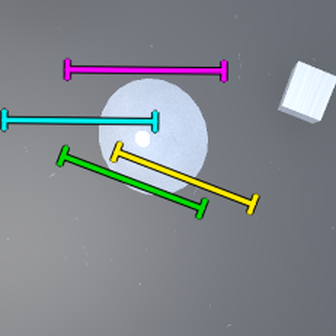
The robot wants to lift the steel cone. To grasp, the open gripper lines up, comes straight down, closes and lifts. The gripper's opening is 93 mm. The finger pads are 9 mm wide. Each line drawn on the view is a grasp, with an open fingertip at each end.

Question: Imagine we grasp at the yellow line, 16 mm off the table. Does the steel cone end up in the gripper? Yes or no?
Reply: No
